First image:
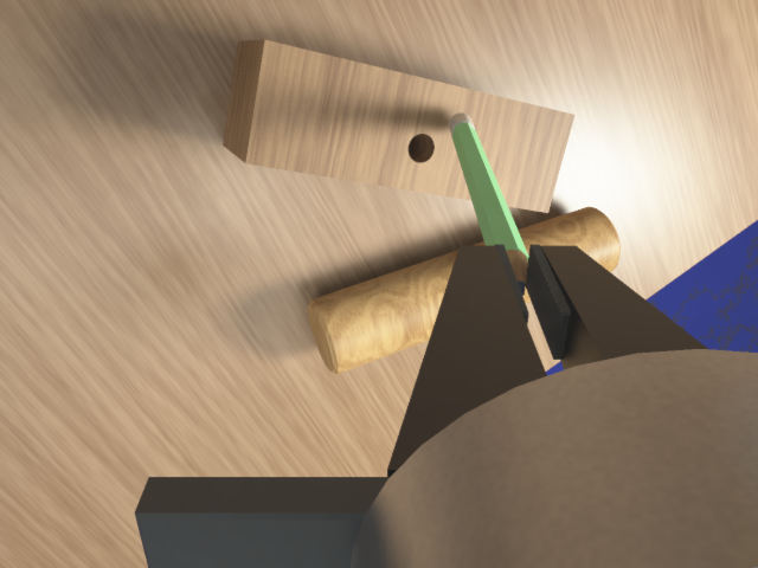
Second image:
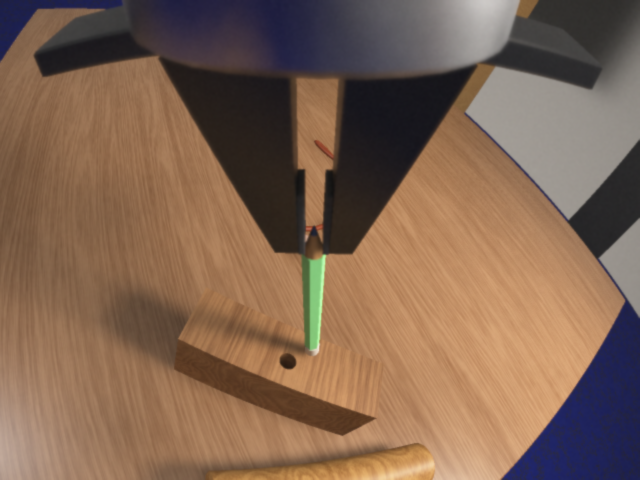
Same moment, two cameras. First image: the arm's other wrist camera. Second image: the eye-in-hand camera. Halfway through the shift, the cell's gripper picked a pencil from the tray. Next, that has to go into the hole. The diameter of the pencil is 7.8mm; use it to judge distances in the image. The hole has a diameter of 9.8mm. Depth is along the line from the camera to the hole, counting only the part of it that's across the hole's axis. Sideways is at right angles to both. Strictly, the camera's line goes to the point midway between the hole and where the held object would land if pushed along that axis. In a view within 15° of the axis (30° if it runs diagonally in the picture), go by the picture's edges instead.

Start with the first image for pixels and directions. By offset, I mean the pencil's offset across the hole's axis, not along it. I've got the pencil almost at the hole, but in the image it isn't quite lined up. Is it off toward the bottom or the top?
top

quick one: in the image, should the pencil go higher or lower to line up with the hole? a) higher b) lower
b

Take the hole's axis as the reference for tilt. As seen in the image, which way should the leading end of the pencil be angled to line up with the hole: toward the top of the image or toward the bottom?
bottom

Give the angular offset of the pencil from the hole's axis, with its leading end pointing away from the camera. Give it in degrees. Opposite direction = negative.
18

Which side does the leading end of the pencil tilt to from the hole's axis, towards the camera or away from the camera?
Away

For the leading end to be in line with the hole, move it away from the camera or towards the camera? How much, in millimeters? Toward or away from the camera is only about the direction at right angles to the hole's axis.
Towards, 9.9 mm
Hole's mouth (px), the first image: [421, 148]
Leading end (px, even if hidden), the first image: [459, 123]
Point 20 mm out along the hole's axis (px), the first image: [448, 156]
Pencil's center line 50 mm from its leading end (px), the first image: [479, 176]
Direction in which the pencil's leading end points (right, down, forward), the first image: [0.00, -0.49, 0.87]
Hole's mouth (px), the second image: [287, 361]
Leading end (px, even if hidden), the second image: [311, 349]
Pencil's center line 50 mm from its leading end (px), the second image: [312, 315]
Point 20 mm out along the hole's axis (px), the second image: [300, 345]
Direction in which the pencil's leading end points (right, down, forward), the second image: [-0.03, 0.57, 0.82]
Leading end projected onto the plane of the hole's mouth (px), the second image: [309, 352]
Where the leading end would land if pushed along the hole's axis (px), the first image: [455, 122]
